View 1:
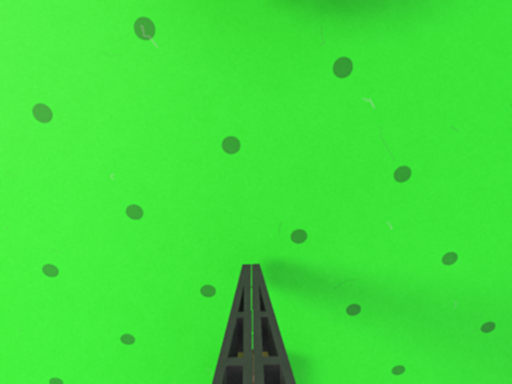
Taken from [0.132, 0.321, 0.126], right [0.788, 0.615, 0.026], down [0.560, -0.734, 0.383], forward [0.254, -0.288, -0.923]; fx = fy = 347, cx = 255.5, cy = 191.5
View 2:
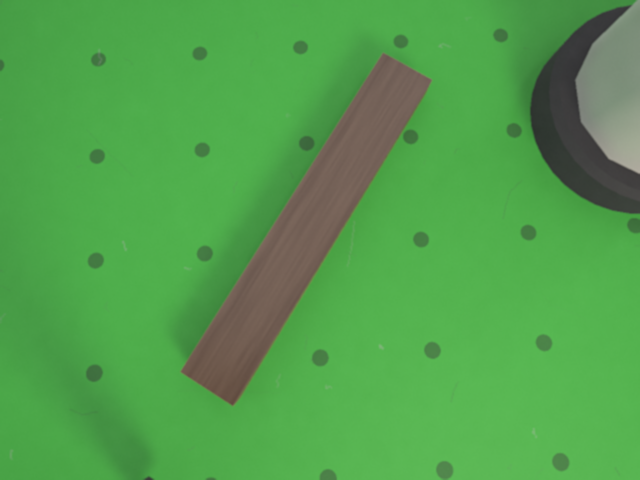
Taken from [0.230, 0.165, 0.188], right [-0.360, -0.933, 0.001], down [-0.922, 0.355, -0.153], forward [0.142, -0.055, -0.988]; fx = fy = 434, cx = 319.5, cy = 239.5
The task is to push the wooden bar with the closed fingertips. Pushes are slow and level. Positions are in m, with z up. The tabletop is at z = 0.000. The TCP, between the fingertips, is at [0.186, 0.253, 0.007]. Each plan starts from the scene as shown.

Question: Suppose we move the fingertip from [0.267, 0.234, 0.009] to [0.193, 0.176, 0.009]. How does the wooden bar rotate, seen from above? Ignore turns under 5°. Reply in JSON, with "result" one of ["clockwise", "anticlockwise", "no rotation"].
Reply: {"result": "anticlockwise"}

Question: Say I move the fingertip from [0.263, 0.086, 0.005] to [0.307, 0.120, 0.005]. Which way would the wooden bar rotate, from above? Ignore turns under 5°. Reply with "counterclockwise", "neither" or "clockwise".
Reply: counterclockwise

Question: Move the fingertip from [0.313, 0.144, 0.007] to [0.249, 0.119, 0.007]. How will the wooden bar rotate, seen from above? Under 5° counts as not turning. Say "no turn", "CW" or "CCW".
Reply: CW

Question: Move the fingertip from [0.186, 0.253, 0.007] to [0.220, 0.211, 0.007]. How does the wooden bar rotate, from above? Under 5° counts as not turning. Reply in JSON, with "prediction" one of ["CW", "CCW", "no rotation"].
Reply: {"prediction": "no rotation"}

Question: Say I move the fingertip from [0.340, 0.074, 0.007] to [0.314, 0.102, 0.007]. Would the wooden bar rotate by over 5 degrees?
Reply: No.
